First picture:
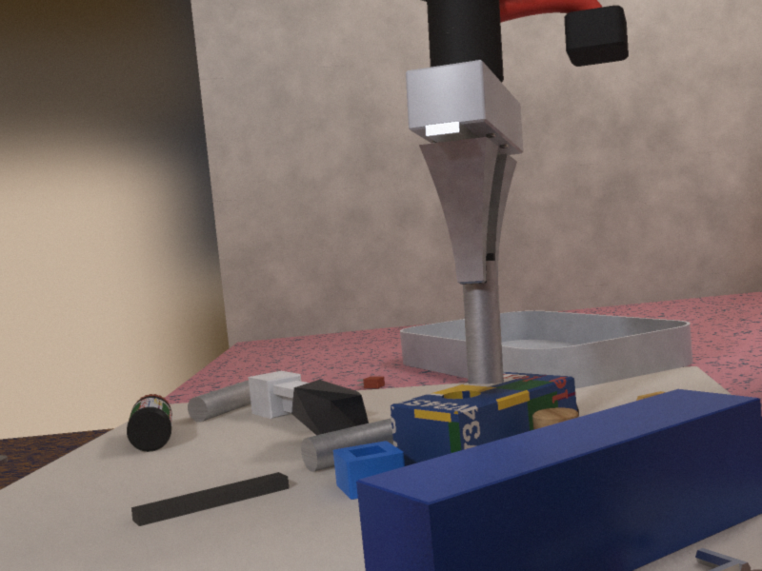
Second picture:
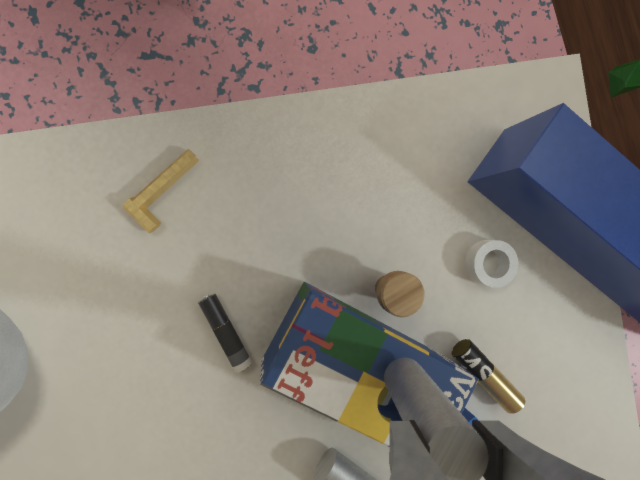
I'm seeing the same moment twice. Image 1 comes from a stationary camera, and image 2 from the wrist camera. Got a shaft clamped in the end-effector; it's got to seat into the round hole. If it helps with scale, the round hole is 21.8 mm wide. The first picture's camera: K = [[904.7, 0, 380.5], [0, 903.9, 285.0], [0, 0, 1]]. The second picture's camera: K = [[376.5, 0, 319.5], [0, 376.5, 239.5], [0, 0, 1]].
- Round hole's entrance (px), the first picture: [461, 394]
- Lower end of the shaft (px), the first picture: [485, 382]
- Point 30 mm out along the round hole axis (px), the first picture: [456, 341]
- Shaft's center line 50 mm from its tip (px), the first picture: [480, 291]
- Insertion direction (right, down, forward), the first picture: [0.10, 0.99, 0.06]
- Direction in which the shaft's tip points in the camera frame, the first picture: [0.05, 1.00, -0.04]
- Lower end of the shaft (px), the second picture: [404, 377]
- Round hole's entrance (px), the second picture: [398, 402]
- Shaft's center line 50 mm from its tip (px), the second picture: [438, 430]
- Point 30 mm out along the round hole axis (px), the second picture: [422, 433]
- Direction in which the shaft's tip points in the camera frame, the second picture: [-0.02, 0.00, 1.00]
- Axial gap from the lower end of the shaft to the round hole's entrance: 6.4 mm
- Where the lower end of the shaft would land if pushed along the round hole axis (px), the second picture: [399, 373]
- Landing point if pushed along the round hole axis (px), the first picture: [486, 394]

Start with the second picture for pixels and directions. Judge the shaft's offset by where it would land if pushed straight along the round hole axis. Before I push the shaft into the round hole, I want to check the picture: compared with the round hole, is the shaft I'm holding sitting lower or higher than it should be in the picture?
higher

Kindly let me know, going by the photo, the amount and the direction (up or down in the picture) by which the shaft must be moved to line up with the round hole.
Down, 14.7 mm

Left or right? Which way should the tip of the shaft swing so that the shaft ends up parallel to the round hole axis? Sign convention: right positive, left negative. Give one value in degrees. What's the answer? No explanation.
-7

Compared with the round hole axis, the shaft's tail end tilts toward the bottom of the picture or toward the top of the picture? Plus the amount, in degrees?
Up, 1°
